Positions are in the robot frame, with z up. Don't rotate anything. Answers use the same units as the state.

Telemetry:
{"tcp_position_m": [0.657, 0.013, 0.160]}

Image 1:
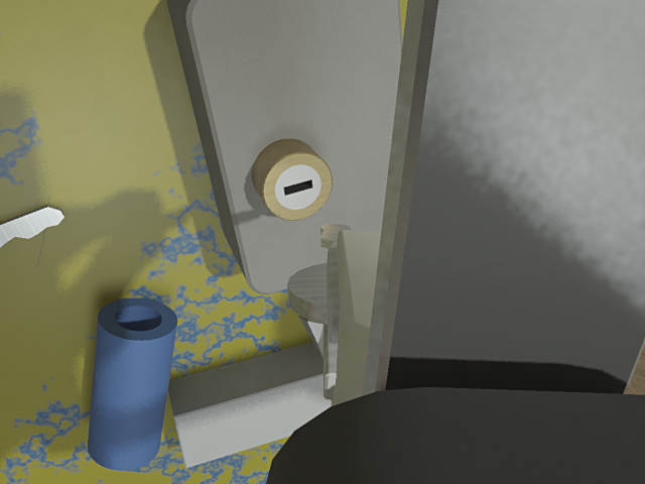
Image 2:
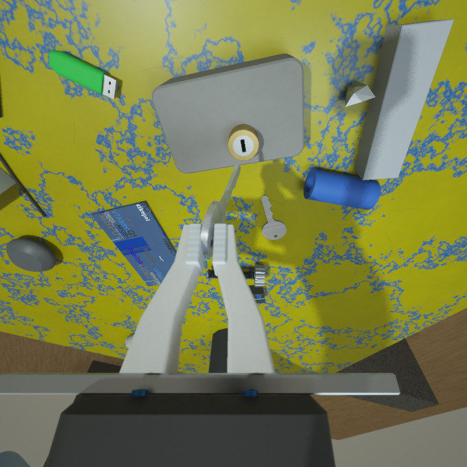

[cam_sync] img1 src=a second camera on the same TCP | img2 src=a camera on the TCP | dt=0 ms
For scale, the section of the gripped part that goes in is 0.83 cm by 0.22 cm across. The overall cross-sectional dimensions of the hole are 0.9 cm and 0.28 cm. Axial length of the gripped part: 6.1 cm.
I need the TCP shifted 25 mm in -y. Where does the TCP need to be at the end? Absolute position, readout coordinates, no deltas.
[0.657, -0.012, 0.160]
